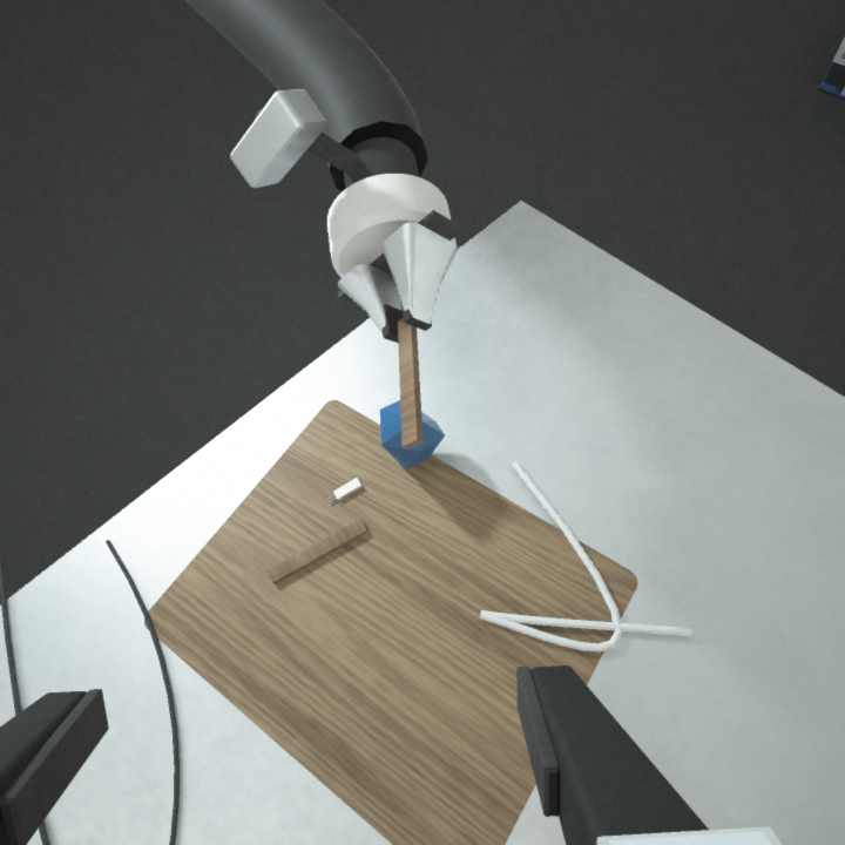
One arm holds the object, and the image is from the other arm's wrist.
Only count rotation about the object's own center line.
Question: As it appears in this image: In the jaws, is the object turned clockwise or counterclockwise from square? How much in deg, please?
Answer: 0 deg
